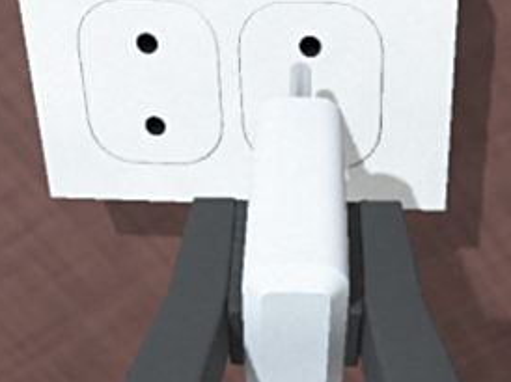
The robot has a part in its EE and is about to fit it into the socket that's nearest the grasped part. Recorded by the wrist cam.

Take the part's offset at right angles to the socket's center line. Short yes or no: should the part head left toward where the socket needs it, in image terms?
No
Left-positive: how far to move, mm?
-1.3 mm
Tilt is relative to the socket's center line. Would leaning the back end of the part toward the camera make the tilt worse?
No
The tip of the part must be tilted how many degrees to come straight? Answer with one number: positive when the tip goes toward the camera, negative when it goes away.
-13°
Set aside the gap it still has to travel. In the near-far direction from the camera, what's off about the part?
It's too far from the camera.
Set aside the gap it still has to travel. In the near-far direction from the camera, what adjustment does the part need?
Move it nearer the camera.
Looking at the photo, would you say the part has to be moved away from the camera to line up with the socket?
No
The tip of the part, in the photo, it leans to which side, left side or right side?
left
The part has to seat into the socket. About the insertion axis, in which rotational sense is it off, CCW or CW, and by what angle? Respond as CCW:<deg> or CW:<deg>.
CW:3
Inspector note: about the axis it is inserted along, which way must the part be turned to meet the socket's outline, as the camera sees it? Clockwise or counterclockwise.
counterclockwise
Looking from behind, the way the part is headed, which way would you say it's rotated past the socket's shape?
Clockwise.
